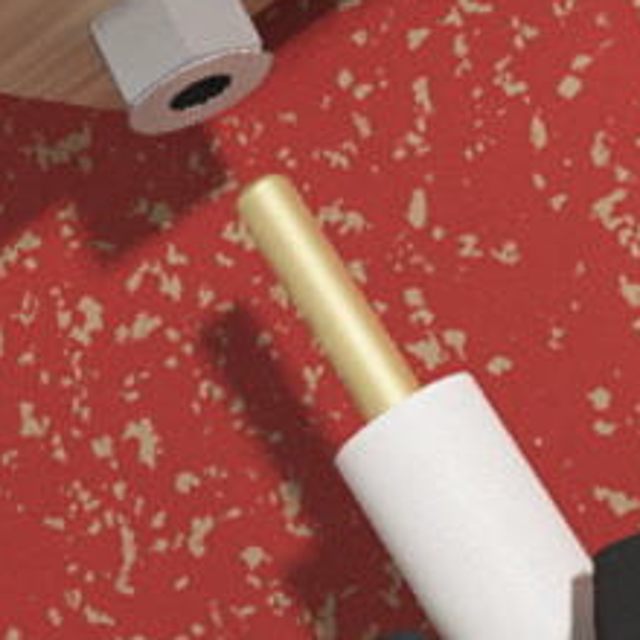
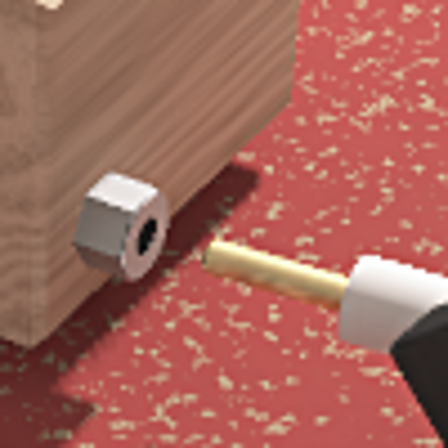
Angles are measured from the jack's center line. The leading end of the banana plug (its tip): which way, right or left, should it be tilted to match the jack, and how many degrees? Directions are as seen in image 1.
Right, 5°
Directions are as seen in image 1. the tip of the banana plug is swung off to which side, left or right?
left
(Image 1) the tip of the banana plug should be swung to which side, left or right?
right
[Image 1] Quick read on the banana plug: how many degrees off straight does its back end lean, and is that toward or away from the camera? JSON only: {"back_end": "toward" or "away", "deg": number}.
{"back_end": "toward", "deg": 2}
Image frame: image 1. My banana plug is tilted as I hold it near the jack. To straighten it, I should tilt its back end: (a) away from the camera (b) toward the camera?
a
